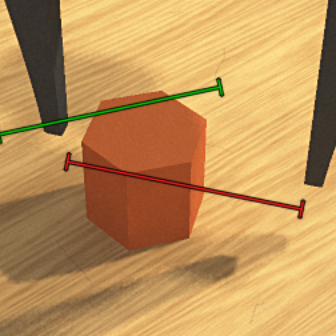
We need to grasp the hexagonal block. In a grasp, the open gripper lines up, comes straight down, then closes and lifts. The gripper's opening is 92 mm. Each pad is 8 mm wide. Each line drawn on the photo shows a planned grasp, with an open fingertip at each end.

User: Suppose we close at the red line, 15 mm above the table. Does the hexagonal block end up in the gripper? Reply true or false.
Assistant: true
